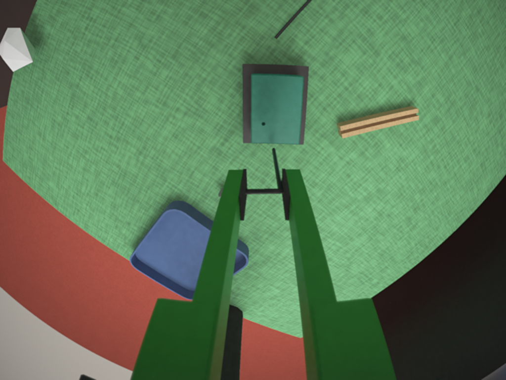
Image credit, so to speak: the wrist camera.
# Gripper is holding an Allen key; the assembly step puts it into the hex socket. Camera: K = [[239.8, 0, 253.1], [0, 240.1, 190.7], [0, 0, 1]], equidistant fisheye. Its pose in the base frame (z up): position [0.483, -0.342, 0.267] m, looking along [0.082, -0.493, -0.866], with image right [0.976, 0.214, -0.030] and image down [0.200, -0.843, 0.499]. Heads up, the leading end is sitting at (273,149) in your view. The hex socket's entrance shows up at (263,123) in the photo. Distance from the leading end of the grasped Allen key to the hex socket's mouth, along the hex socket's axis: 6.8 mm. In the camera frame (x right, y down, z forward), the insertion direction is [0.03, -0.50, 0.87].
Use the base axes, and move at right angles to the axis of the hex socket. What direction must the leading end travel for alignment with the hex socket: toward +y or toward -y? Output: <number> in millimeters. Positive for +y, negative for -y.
+17
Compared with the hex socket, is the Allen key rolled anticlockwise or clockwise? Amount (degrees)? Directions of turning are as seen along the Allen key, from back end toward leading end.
Unclear from this view: somewhere between 16.0° clockwise and 49.0° anticlockwise. I'd look again from closer, or from another side.
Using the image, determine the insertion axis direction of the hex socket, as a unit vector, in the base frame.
[0.00, 0.00, -1.00]
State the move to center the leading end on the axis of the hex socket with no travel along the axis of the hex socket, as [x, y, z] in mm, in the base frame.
[-12.6, 17.3, 0.0]
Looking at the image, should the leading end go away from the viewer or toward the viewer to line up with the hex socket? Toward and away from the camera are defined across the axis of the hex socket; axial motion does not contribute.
toward
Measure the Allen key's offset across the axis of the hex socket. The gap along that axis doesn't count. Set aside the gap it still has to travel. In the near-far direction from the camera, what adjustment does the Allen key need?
Move it nearer the camera.
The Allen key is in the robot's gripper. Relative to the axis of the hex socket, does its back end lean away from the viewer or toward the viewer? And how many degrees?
0.1° away
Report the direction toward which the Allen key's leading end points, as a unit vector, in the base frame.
[-0.01, 0.00, -1.00]
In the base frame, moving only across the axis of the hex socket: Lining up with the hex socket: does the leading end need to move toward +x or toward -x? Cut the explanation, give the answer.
-x
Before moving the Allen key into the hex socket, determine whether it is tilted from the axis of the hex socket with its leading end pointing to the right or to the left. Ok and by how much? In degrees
0.7° left
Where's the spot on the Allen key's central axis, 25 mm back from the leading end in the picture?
(275,161)
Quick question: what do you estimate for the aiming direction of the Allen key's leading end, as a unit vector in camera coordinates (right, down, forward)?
[0.02, -0.50, 0.87]
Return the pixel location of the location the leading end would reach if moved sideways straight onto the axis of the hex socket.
(263,126)
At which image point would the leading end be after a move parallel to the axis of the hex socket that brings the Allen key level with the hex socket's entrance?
(273,146)
